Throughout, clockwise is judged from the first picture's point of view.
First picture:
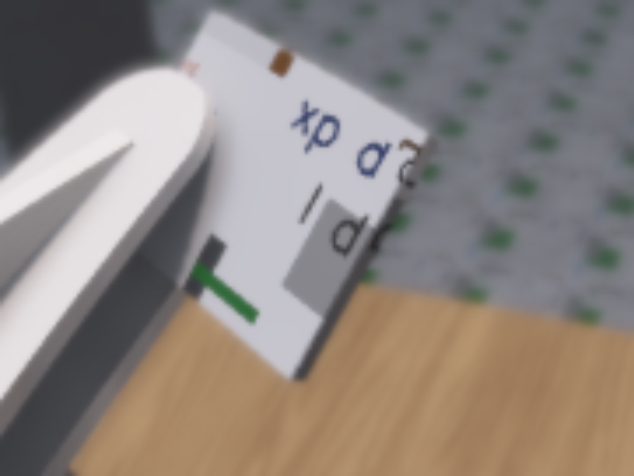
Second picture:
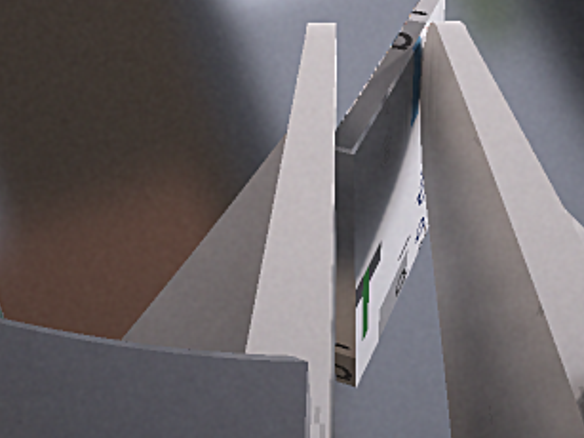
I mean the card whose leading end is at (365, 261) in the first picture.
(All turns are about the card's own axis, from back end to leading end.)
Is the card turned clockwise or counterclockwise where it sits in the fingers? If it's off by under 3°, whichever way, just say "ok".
counterclockwise
